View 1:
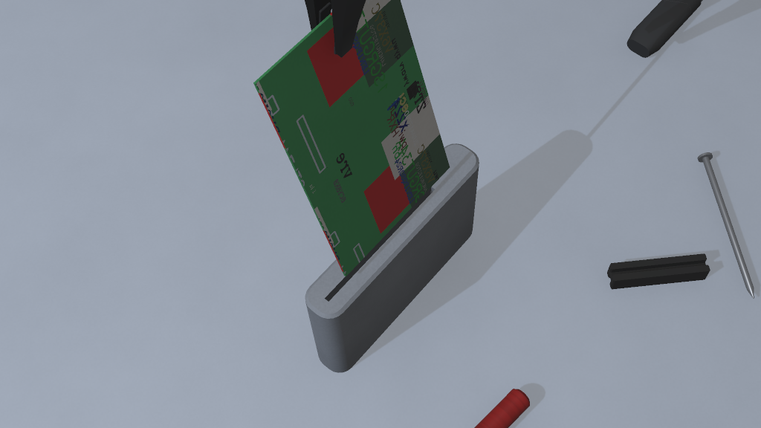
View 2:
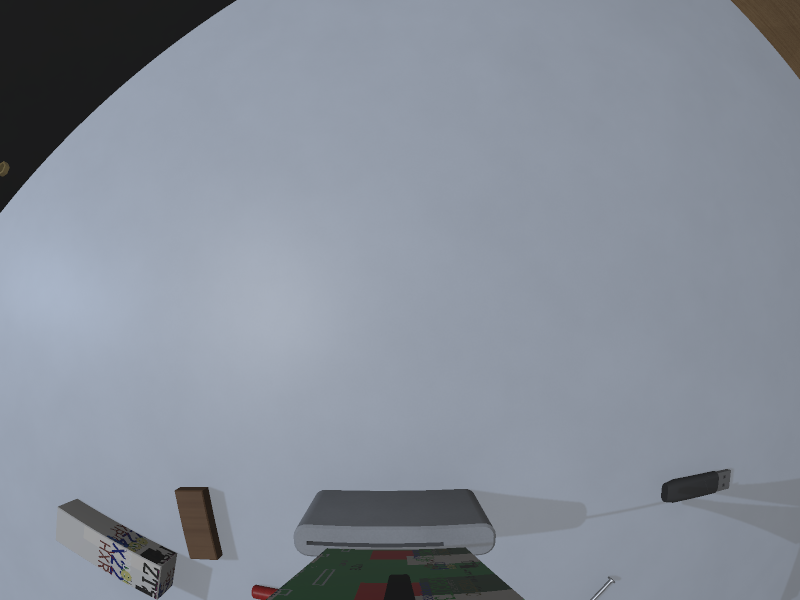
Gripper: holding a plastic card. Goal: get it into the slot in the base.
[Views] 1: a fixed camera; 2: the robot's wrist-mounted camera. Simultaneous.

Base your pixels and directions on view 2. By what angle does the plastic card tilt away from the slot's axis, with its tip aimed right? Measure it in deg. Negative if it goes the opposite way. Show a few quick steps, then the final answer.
Tip at (396, 550)
30 mm back along its center line: (395, 563)
If it were straight, that would be at (395, 587)
The difference has a component of 1.8 px left
At about 3.09 px/mm, that's 1.8 / 3.09 = 0.6 mm
Its back end leans asin(0.6 / 30) = 1° that way, so its tip points right
Final answer: 1

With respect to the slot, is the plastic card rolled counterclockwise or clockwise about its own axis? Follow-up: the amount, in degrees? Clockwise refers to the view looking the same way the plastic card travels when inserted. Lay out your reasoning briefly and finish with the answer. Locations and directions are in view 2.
Across its tip, its midline runs from (330, 549) to (461, 548)
Matched to the slot, that would run from (330, 549) to (461, 548)
So it's rolled about 0°
Final answer: 0°

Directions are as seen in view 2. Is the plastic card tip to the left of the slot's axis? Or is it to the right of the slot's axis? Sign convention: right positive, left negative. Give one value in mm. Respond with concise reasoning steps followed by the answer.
Tip at (396, 550), slot at (374, 545)
Gap along the axis ≈ 4.0 mm
Pushed straight in, it lands at (396, 546)
Its miss has a component of 21.5 px right
Scale that way ≈ 2.53 px/mm
Offset = 21.5 / 2.53 = 8.5 mm
Final answer: 8.5

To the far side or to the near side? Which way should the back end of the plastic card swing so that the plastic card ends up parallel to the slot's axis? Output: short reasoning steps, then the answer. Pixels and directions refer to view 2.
If it were straight, the plastic card would be seen about 25° from end-on
It's seen about 9° from end-on
Its back end leans 25 - 9 = 16° to the near side, so its tip points to the far side
Final answer: far side
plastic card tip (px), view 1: (398, 220)
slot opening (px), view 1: (381, 242)
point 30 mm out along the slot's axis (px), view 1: (378, 196)
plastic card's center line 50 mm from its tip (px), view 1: (358, 114)
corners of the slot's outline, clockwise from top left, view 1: (429, 187), (434, 190), (329, 300), (325, 297)
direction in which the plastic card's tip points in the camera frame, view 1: [0.25, 0.63, 0.73]
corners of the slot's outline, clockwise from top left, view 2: (307, 540), (442, 542), (442, 546), (307, 544)
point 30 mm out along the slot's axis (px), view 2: (370, 580)
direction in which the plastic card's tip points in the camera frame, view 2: [0.00, 0.40, 0.92]
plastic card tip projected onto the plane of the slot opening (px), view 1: (398, 226)

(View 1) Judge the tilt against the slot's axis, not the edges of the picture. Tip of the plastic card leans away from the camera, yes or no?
No

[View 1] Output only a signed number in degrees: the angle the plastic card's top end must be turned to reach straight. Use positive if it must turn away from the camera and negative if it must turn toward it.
-11
